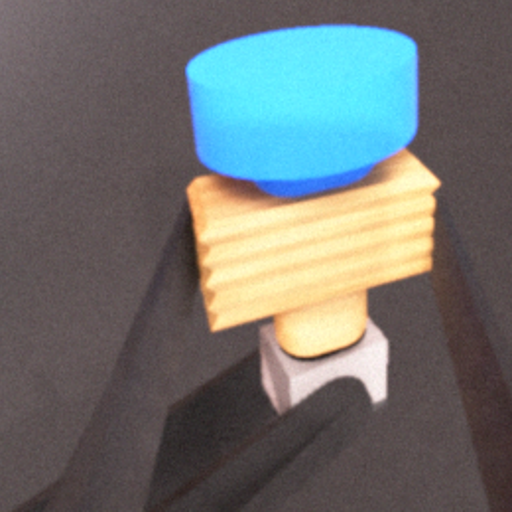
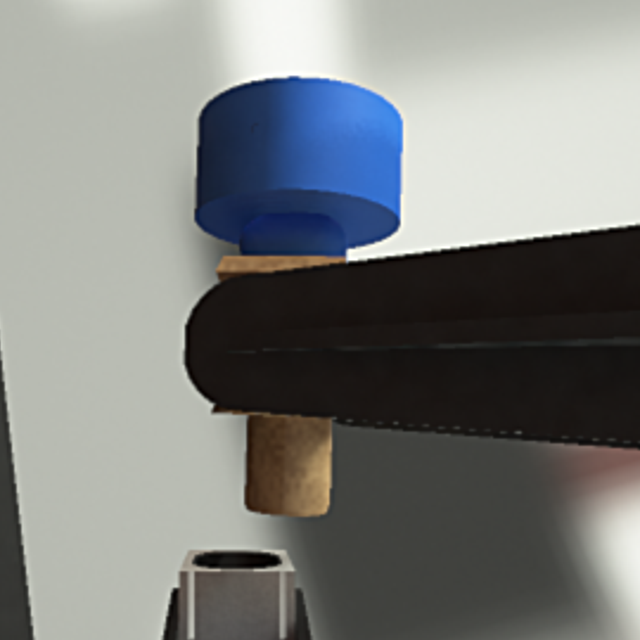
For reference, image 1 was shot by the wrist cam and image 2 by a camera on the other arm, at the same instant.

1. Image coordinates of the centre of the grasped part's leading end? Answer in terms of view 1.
[321, 328]

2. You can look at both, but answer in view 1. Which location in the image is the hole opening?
[322, 333]

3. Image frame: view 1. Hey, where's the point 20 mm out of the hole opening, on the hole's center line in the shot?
[320, 272]

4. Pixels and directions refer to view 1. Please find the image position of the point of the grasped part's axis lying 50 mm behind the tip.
[310, 160]

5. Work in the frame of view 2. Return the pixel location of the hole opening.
[237, 559]

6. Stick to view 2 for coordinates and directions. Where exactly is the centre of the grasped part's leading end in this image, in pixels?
[287, 507]

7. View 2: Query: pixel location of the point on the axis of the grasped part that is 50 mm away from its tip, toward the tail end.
[295, 261]

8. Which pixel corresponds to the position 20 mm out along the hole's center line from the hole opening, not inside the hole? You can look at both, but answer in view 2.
[237, 462]

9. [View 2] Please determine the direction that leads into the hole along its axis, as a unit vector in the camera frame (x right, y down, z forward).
[0.00, 1.00, -0.09]

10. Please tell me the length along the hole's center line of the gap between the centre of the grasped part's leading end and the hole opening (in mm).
11.0 mm

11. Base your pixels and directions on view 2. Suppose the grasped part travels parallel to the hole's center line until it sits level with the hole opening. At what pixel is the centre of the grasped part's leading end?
[287, 563]

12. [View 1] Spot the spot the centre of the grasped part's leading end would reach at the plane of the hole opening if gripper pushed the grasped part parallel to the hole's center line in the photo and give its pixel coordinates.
[322, 363]

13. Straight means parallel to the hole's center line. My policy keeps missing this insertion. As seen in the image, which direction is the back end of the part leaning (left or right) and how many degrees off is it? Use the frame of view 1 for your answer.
Left, 2 degrees

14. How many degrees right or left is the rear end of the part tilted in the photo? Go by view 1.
2° left.

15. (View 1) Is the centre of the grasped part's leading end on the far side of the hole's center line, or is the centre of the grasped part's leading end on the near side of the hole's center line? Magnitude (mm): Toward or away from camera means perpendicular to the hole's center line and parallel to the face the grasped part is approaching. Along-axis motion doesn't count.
Near side, 11.4 mm

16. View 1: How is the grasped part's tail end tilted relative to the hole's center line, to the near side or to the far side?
Near side

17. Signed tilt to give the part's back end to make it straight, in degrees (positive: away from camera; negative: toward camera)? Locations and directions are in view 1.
+3°

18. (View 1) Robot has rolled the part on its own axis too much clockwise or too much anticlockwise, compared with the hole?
clockwise

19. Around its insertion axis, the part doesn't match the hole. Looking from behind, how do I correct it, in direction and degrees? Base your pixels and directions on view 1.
Counter-clockwise by 8°

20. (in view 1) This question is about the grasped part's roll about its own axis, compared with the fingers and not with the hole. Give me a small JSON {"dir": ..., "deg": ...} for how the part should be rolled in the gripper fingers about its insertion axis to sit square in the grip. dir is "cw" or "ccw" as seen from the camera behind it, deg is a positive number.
{"dir": "cw", "deg": 18}

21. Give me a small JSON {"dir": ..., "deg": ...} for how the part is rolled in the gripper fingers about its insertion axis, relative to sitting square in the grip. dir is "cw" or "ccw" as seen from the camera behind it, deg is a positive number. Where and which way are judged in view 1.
{"dir": "ccw", "deg": 18}

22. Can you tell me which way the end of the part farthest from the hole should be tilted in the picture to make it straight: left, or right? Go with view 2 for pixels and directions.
Left

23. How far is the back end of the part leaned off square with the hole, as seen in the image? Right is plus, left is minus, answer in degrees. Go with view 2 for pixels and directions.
2°

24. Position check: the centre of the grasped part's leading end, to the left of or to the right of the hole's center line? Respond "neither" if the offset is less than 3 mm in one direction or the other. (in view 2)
Right

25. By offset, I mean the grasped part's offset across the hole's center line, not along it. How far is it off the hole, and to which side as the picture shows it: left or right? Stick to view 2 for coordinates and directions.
10.4 mm to the right
